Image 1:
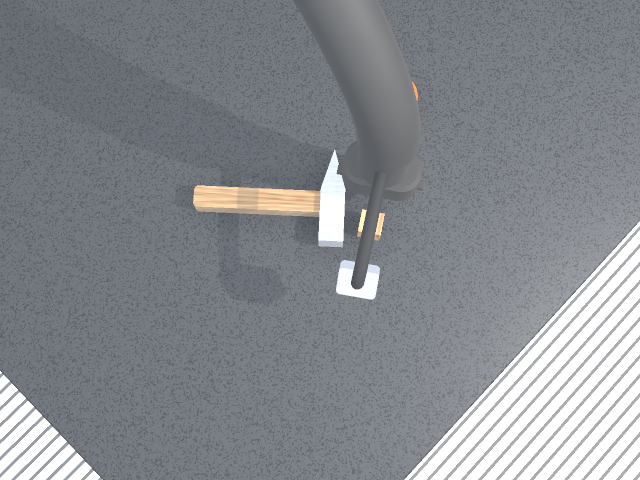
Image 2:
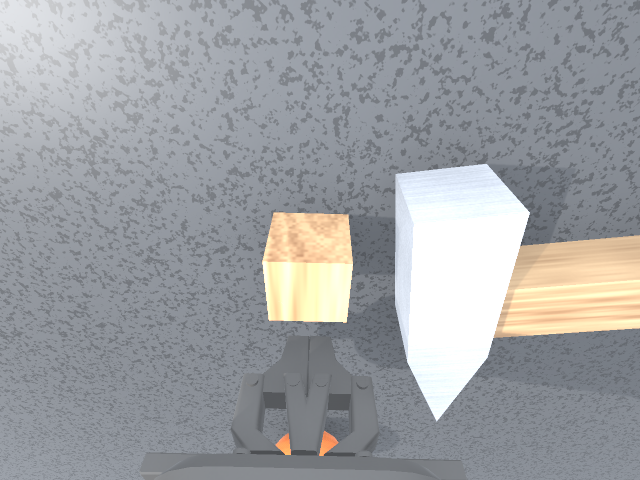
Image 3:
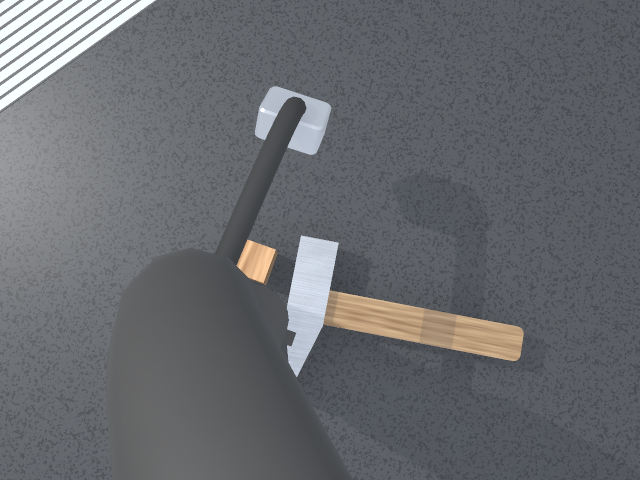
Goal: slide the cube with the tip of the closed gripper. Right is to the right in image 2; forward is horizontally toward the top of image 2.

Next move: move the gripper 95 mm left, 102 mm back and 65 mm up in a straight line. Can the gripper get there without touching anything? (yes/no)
yes
